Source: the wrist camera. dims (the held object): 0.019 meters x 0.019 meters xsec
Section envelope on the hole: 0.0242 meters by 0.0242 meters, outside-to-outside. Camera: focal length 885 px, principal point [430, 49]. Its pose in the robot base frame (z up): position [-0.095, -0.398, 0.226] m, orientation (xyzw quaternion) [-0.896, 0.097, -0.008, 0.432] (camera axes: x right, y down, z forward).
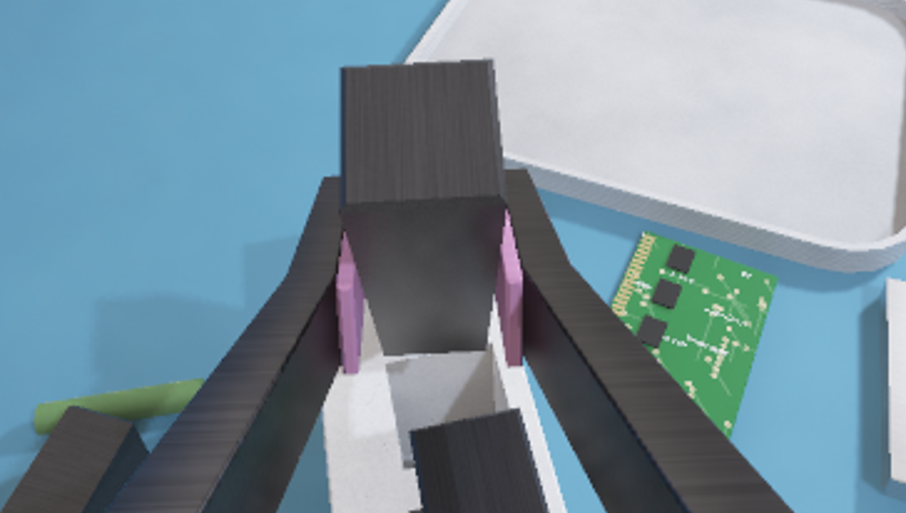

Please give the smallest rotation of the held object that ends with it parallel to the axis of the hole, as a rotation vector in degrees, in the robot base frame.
[-21, 1, 0]
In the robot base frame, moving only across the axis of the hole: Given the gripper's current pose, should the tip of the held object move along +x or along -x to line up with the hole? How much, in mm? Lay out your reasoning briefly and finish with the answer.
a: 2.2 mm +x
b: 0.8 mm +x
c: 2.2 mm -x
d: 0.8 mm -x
Move right ≈ 1.1 mm, along [1.00, -0.09, 0.00]
Move farther from the camera ≈ -3.3 mm, along [0.09, 1.00, 0.00]
x: 1.1 × 1.0 + -3.3 × 0.09 = 0.8 mm
Answer: b
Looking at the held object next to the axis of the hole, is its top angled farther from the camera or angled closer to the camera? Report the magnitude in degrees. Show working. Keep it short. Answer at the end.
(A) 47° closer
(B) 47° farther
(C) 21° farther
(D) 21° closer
Bottom at [432, 303]
50 mm back along its center line: [425, 212]
If it were straight, that would be at [410, 113]
The difference has a component of 84.5 px closer to the camera
At about 4.8 px/mm, that's 84.5 / 4.8 = 17.6 mm
Its top leans asin(17.6 / 50) = 21° that way, so its bottom points farther from the camera
Answer: D
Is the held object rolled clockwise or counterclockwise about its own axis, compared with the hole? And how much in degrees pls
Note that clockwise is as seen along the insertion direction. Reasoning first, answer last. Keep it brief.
Across its bottom, its midline runs from [388, 306] to [477, 301]
Matched to the hole, that would run from [388, 312] to [476, 294]
So it's rolled about 9° clockwise
Answer: 9° clockwise
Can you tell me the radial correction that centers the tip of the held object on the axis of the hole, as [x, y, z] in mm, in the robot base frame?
[0.8, -3.4, 0.0]
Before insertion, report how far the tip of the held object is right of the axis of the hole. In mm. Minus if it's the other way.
-1.1
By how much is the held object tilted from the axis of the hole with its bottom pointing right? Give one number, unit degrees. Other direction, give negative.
-1
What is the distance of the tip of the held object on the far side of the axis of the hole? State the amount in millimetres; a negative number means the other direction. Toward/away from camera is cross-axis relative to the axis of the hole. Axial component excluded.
3.3
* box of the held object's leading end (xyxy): [386, 257, 481, 352]
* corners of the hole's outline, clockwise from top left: [384, 363], [491, 341], [519, 444], [402, 470]
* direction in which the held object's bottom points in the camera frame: [0.02, 0.51, 0.86]
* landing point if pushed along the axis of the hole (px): [442, 388]
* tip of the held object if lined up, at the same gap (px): [440, 317]
